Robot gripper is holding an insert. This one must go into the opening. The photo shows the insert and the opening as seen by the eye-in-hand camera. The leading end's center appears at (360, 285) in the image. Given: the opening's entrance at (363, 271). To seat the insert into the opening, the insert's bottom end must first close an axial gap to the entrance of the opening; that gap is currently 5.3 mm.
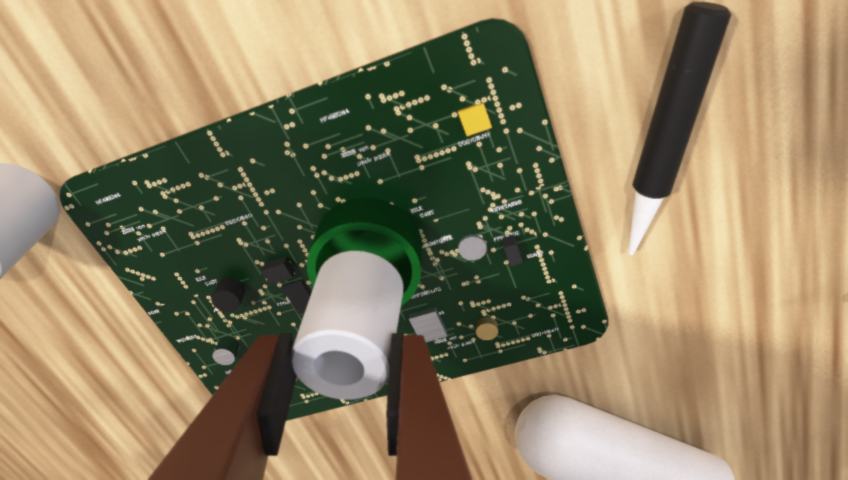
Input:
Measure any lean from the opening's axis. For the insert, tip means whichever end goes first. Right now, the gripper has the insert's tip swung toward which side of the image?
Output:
Right
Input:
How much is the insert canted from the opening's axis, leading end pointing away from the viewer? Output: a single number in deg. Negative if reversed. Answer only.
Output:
-3.7
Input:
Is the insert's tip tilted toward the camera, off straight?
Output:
Yes.
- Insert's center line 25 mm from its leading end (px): (340, 363)
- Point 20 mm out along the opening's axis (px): (354, 324)
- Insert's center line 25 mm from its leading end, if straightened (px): (346, 359)
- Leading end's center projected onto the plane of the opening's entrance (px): (362, 272)
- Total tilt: 4.5°
